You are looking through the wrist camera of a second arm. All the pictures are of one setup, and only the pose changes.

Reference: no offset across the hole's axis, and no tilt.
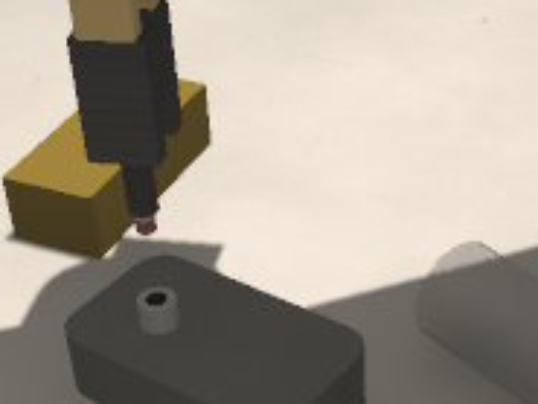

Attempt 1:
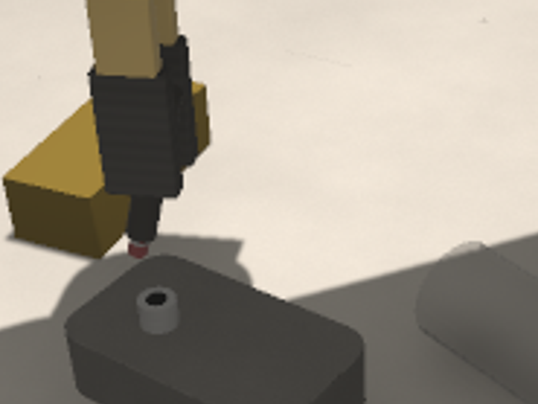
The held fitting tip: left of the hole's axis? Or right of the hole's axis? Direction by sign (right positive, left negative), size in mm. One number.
-2
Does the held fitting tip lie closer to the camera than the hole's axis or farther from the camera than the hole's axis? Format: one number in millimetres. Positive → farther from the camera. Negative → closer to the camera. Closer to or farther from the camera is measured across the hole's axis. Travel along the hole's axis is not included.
2
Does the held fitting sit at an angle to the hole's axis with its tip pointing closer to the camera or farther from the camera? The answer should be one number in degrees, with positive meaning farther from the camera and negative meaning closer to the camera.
6
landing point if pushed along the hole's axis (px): (144, 295)

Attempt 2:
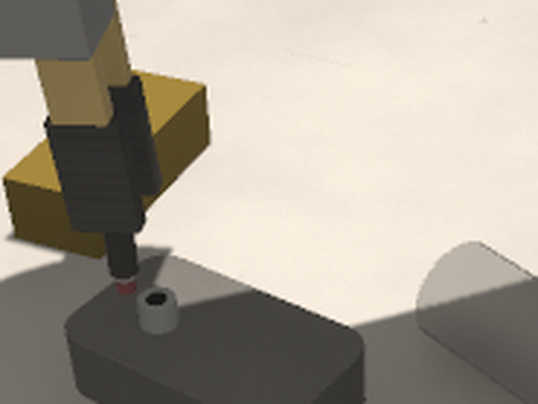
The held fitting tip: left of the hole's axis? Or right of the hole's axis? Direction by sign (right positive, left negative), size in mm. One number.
-6
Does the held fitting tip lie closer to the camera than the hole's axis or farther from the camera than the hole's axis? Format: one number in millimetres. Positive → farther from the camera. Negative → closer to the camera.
4
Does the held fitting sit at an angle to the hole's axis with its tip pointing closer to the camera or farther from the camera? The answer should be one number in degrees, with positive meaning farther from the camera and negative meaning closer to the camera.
0
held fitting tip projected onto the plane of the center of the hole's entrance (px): (126, 290)

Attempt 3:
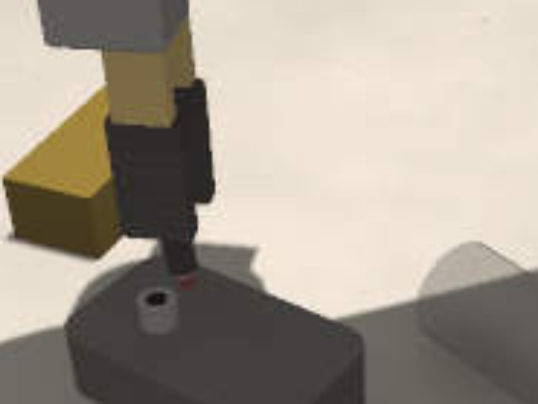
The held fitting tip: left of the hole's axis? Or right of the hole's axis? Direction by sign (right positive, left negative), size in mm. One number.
6
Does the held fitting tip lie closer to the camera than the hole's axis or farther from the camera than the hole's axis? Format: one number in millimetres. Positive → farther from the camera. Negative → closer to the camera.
1
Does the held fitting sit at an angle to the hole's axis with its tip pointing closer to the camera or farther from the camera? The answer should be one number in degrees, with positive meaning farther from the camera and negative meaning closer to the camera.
7
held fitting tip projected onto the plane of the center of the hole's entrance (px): (187, 290)

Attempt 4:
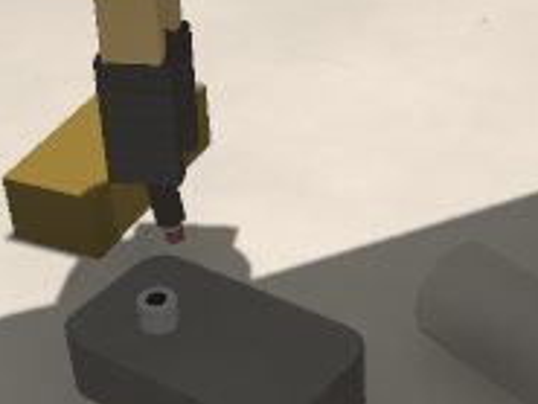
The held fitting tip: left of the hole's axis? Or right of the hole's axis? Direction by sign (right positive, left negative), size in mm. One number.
5
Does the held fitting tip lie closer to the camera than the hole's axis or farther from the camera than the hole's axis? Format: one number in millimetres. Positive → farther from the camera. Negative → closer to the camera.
5
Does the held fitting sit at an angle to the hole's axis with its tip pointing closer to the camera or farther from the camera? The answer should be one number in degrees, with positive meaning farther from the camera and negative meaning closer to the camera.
3
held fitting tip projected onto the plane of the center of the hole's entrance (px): (181, 281)
